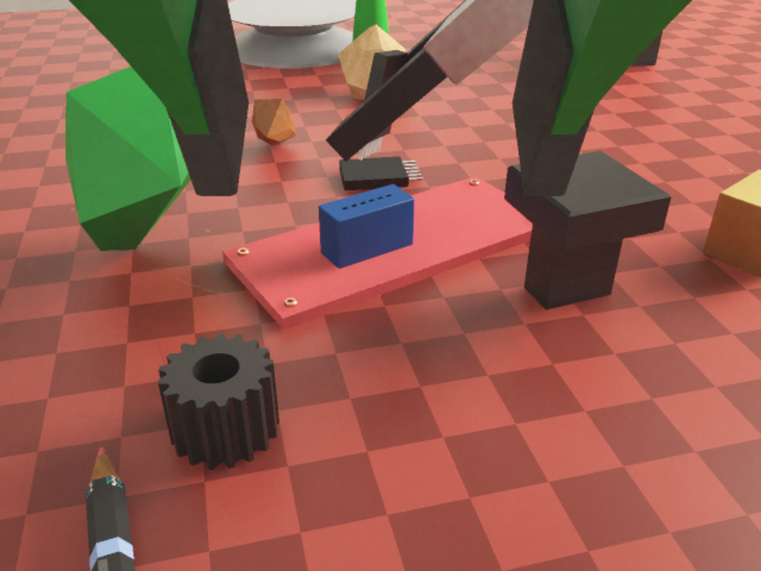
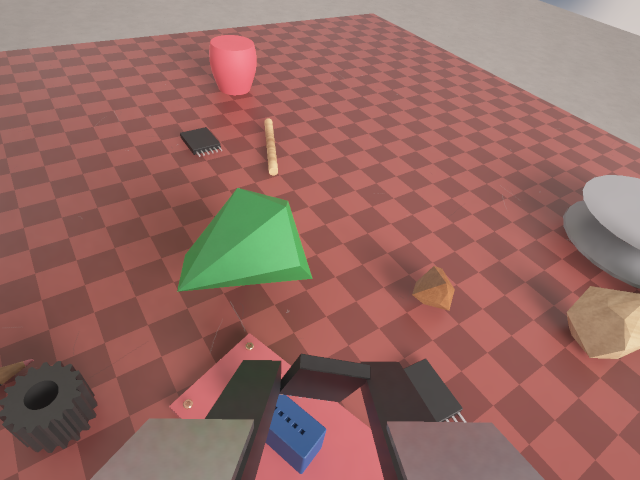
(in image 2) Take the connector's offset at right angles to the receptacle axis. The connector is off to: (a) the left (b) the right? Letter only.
b
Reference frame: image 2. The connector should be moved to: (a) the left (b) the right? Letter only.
a
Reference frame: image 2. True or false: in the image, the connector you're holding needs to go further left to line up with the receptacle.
True
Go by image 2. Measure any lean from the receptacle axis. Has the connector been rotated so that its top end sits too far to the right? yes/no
yes
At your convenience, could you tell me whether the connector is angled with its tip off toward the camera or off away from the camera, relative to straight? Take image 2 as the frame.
Away
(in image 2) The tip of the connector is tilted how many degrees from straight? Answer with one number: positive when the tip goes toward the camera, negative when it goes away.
-8°
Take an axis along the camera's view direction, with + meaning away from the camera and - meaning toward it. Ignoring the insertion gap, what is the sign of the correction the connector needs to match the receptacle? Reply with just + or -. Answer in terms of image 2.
-
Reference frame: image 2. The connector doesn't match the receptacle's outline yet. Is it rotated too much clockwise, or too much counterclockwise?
It's rotated too much counterclockwise.
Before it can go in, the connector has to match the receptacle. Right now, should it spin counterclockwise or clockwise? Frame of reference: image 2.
clockwise
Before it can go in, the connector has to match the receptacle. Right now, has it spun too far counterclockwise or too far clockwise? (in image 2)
counterclockwise
